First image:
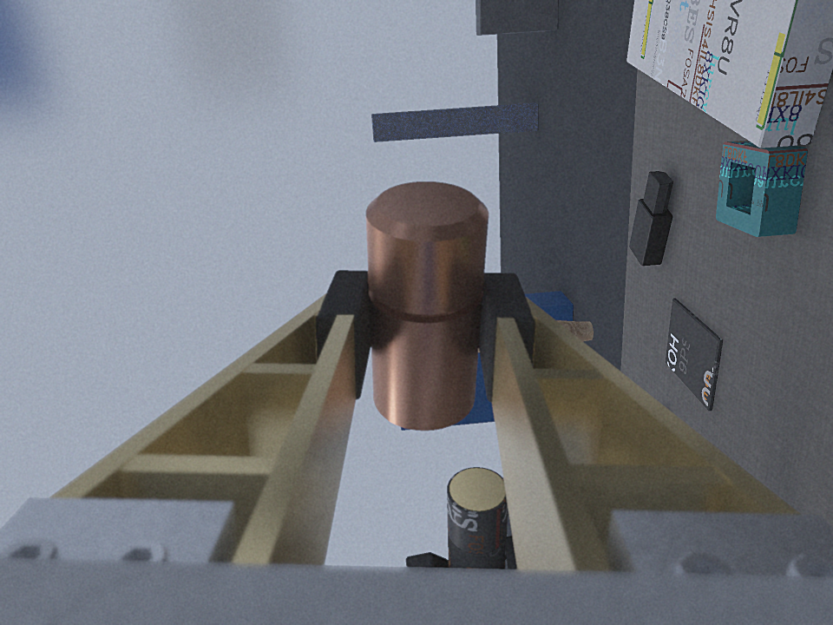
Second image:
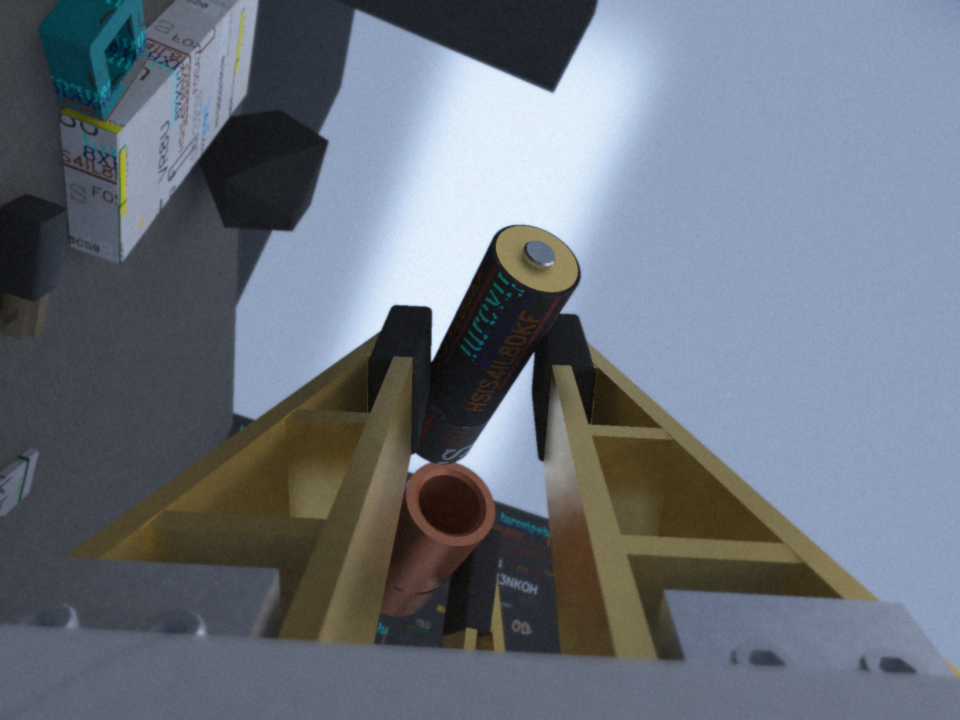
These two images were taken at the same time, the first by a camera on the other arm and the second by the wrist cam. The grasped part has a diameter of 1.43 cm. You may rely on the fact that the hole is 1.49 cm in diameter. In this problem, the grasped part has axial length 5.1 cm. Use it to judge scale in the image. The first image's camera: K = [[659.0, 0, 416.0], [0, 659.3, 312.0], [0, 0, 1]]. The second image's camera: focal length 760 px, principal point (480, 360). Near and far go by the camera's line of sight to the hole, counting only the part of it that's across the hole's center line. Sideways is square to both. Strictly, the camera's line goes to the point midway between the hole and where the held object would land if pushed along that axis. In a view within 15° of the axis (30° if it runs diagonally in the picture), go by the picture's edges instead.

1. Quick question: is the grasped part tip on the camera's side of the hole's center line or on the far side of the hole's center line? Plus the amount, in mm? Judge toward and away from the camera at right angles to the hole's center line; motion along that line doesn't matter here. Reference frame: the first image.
1.5 mm to the camera's side

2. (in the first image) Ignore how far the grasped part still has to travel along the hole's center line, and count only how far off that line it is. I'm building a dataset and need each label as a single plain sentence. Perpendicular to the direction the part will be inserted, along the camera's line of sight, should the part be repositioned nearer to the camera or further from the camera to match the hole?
It should be repositioned further from the camera.

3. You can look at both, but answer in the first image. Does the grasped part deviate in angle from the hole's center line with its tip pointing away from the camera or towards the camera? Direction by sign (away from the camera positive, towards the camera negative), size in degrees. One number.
2

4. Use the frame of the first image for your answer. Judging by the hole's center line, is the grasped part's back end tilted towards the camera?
yes

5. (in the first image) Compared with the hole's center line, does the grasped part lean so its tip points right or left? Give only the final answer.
left

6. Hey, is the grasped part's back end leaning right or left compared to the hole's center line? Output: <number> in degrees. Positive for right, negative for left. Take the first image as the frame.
3
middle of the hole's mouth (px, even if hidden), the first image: (424, 394)
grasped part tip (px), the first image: (477, 488)
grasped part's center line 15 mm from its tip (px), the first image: (477, 532)
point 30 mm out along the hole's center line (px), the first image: (422, 489)
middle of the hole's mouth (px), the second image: (451, 501)
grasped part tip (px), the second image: (437, 432)
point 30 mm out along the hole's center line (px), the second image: (505, 430)
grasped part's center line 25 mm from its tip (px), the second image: (480, 357)
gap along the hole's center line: 26.5 mm
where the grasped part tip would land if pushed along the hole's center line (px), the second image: (396, 497)
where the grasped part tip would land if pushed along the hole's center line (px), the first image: (485, 402)

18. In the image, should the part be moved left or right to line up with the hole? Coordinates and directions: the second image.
Right

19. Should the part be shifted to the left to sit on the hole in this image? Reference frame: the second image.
No

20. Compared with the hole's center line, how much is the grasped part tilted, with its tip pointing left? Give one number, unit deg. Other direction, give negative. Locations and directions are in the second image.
-1
